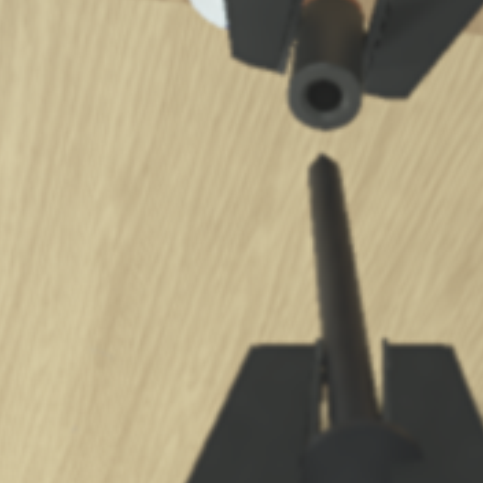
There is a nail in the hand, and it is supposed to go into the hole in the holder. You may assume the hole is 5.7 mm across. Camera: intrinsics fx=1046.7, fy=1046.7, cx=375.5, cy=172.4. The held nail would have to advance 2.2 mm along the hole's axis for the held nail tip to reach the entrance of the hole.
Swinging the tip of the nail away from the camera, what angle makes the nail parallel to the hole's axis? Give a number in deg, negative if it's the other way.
-9.7

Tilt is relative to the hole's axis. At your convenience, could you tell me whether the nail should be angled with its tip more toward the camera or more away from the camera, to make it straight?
Toward

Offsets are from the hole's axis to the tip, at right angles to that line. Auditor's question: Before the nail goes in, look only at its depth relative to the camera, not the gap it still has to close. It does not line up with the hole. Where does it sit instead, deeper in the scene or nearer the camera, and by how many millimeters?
Deeper in the scene, 9 mm

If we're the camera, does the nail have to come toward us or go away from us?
toward us
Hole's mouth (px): [324, 99]
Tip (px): [321, 154]
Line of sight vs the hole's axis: 28.0°
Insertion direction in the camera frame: [0.00, -0.53, 0.85]
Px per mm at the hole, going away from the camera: 5.8
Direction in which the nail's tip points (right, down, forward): [-0.09, -0.38, 0.92]
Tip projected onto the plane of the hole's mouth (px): [322, 147]
